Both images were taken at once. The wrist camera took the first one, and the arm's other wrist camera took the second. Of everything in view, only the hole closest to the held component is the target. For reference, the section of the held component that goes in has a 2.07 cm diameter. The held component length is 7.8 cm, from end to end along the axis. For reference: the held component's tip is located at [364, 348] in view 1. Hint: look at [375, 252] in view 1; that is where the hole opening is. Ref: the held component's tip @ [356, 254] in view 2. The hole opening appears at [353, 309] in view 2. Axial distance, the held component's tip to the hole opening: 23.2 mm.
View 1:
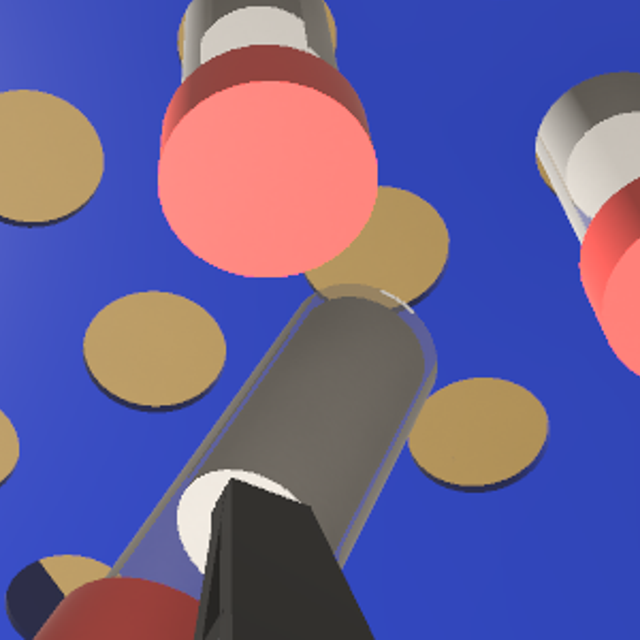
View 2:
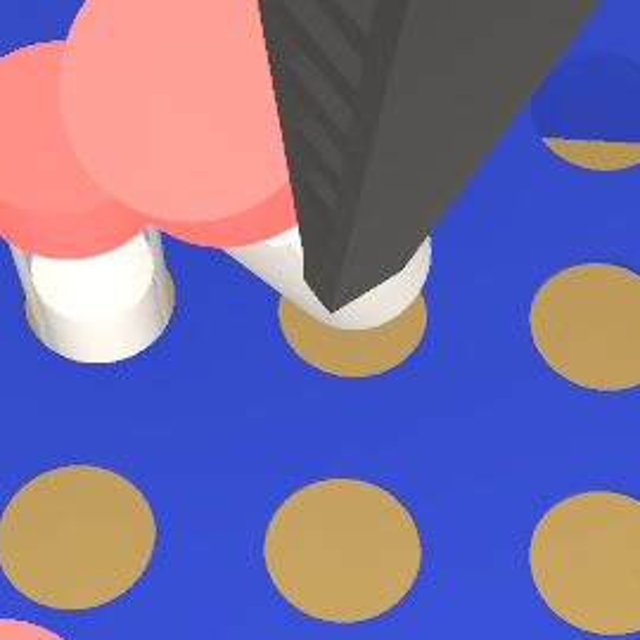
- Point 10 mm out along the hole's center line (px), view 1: [382, 287]
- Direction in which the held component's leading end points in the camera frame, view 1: [0.41, -0.36, 0.84]
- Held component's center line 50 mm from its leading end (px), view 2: [269, 160]
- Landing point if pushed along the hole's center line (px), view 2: [350, 333]
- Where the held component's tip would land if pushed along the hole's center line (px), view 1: [349, 262]
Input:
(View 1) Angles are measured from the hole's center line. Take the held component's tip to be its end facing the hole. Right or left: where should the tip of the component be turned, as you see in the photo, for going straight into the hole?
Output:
left
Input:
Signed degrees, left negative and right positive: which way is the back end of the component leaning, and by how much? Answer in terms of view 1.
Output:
-22°
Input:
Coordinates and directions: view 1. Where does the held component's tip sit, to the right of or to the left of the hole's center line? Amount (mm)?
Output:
Left, 4.0 mm
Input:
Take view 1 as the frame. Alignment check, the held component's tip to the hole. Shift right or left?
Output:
Right
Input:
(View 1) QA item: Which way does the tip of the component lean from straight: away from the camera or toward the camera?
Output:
The tip leans 7° away from the camera.
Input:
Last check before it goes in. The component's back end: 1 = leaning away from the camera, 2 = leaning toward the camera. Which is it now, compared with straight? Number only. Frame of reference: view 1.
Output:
2
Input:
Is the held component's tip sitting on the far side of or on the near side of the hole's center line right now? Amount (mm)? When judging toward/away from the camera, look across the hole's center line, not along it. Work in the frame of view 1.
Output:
Far side, 0.9 mm
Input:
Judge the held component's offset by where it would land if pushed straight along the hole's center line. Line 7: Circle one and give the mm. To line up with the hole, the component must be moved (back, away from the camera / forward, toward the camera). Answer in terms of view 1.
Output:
Forward, toward the camera, 0.9 mm
